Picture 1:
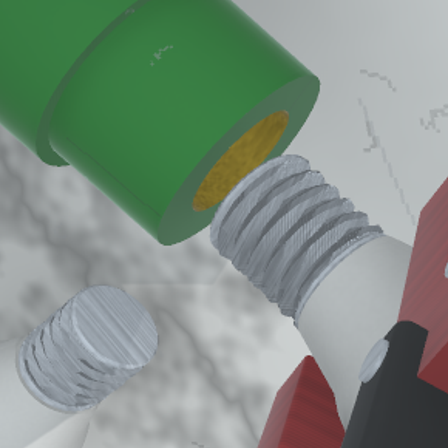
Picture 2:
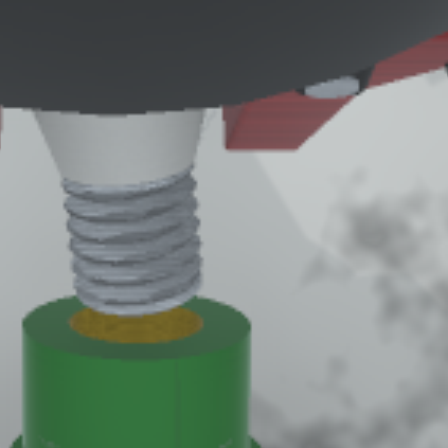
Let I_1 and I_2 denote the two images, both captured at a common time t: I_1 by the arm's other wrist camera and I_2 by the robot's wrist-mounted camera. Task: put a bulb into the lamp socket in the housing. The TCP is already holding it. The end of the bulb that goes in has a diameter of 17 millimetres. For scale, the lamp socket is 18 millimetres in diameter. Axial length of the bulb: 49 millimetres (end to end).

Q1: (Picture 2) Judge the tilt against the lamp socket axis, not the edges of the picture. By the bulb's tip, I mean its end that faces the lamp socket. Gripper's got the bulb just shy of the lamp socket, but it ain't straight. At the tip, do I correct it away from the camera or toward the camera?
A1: Toward
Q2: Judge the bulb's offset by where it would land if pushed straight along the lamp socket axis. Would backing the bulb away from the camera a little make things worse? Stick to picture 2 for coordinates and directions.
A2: No
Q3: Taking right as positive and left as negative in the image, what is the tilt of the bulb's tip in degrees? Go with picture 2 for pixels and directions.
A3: 5°
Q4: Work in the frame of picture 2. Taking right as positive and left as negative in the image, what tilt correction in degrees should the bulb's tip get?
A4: -5°
